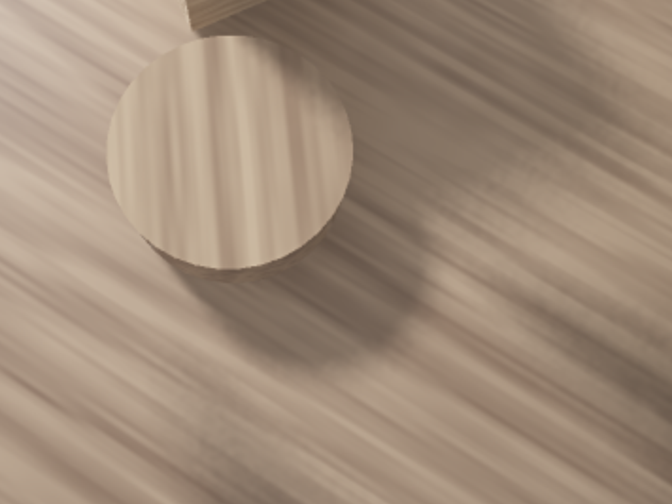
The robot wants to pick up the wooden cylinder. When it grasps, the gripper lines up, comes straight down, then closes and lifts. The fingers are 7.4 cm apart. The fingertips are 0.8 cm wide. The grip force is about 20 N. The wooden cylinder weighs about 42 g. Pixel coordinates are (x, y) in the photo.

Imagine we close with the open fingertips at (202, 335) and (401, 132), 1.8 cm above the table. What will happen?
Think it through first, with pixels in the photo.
Way in: clear.
The fingers overlap it by 0.5 cm from their tips.
They meet a corner or a slope.
That's too steep for friction to hold.
Answer: It slips out as the fingers close.
